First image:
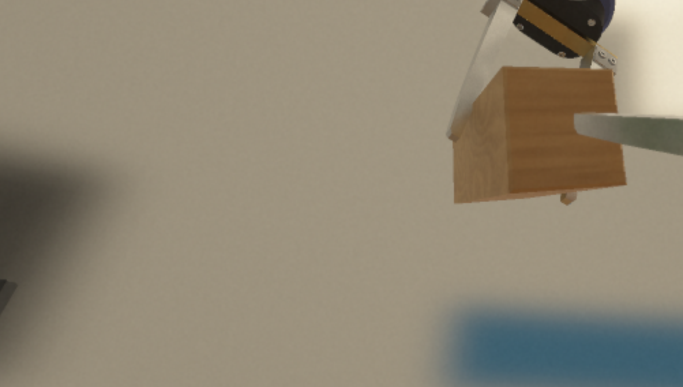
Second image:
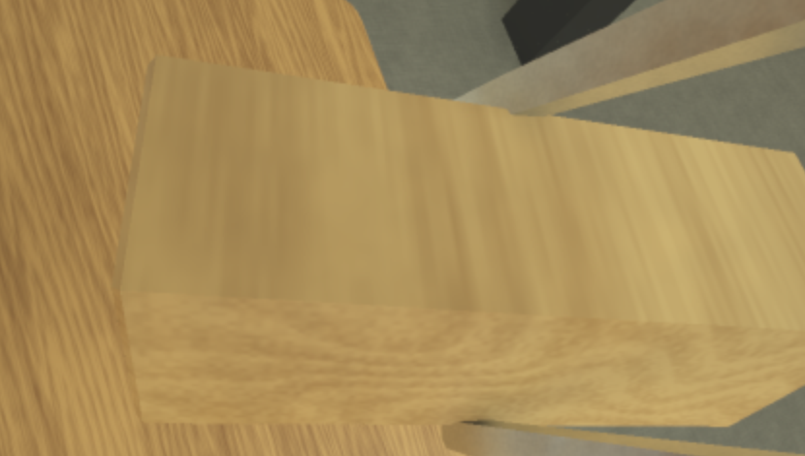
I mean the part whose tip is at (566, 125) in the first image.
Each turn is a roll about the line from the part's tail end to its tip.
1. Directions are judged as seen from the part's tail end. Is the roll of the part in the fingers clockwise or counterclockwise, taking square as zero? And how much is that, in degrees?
30 degrees clockwise
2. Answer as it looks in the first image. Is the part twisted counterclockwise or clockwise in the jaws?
counterclockwise
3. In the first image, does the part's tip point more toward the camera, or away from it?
toward
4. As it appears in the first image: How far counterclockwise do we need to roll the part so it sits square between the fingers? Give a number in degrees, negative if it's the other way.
-30
